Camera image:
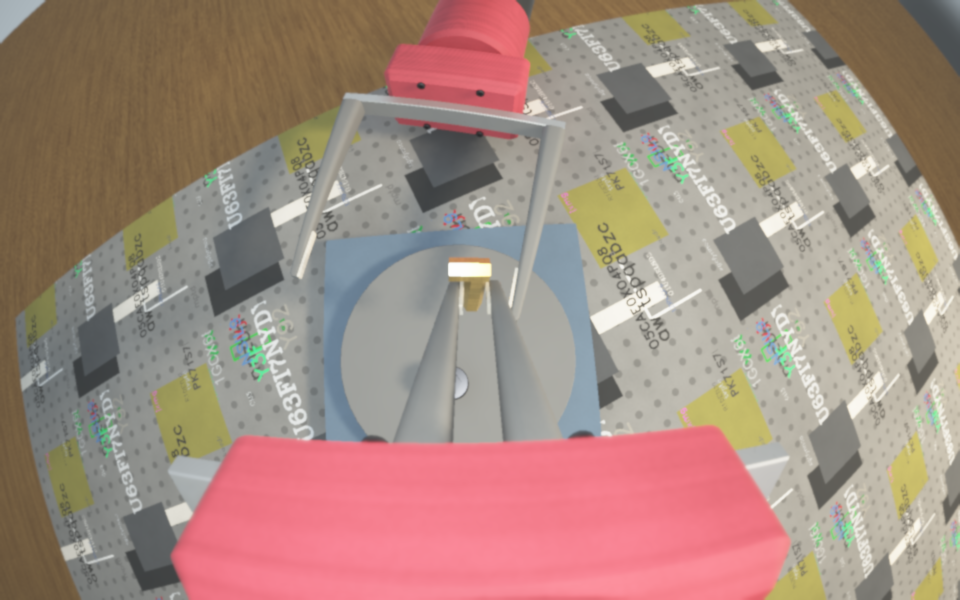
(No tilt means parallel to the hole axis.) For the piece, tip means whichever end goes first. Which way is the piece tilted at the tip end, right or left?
Left

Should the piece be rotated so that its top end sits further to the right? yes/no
no

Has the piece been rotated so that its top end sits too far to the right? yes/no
yes

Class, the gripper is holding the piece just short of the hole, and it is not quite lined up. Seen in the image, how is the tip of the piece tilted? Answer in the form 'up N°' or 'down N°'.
down 11°

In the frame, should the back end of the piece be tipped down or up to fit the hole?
down

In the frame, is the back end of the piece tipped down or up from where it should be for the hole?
up

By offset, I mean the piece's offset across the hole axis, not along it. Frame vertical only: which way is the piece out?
Toward the top

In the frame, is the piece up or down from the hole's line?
It's up from the line in the frame.

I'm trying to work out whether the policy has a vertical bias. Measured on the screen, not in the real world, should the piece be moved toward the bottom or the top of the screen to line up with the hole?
Bottom

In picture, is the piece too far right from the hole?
Yes
